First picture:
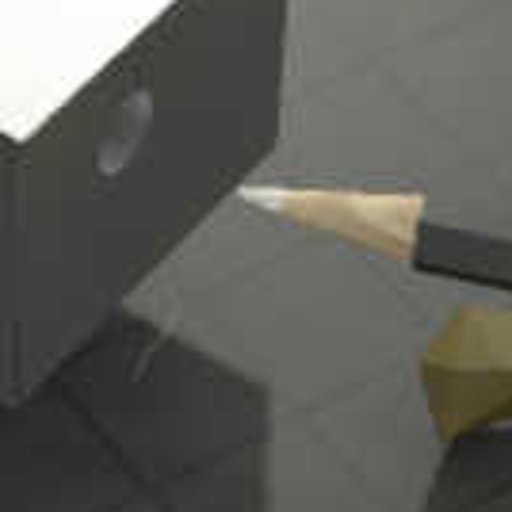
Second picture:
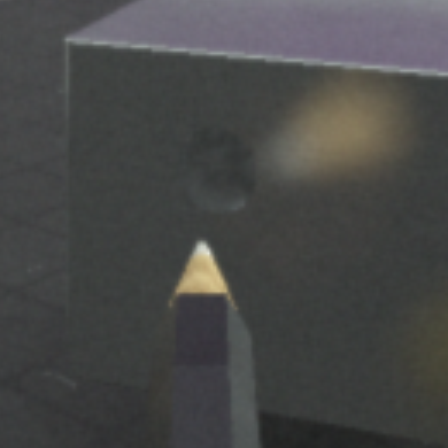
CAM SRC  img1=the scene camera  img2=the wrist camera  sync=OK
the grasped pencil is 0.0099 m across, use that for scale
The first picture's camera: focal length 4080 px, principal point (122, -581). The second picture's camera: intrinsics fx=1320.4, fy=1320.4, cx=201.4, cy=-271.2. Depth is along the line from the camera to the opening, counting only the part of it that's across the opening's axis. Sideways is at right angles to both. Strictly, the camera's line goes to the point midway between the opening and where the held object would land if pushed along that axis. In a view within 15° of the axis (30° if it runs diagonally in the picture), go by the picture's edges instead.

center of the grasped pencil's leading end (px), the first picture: (239, 192)
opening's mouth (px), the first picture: (125, 132)
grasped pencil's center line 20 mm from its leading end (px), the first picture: (396, 226)
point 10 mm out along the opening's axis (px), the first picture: (191, 167)
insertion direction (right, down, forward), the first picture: [-0.81, -0.35, 0.47]
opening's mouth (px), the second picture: (216, 170)
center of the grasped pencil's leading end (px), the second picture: (201, 246)
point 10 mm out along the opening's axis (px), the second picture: (189, 196)
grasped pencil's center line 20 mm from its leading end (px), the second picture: (201, 322)
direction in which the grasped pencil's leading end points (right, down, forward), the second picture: [0.00, 0.00, 1.00]
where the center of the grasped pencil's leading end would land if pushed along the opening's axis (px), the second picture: (241, 202)
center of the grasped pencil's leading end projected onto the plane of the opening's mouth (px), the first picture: (140, 139)
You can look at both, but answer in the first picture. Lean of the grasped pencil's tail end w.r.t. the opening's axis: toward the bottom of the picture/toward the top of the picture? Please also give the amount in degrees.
15 degrees up
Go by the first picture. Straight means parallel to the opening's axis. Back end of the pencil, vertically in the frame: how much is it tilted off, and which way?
15°, up
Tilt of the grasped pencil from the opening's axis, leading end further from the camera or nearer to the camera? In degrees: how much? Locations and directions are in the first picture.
13 degrees nearer
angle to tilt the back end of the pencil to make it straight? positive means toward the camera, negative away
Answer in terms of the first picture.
+13°
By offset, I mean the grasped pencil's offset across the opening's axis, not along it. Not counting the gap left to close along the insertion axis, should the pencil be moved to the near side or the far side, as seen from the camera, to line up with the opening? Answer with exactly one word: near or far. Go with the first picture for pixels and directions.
near
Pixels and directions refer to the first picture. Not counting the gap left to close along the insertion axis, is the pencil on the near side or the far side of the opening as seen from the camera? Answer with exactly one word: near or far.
far
